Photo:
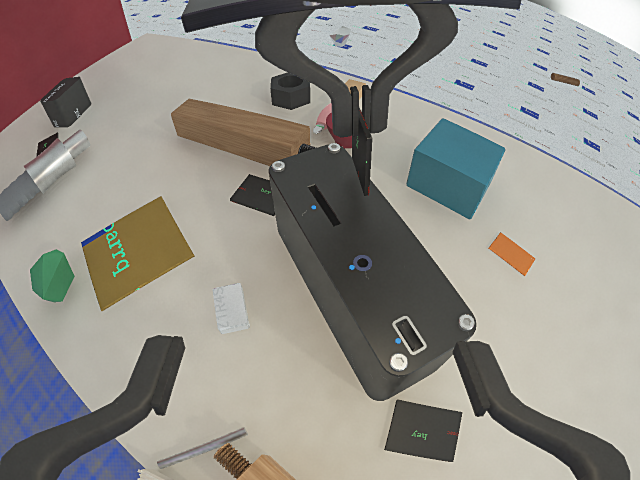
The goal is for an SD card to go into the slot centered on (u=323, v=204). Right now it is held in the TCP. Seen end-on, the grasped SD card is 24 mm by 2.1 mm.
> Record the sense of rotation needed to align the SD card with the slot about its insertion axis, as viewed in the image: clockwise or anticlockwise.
anticlockwise
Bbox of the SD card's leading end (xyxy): [352, 157, 369, 196]
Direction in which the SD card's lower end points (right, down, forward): [0.06, 0.55, 0.83]

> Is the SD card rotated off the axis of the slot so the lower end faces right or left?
Right

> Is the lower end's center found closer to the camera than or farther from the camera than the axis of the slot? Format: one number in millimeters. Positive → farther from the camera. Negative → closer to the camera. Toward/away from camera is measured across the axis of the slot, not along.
13

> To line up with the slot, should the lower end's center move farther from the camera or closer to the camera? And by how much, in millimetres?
Closer, 13 mm
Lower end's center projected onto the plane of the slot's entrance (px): (359, 185)

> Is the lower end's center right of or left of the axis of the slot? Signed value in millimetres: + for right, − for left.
15
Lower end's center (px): (360, 176)
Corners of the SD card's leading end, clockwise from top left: (352, 158), (356, 157), (369, 195), (364, 196)
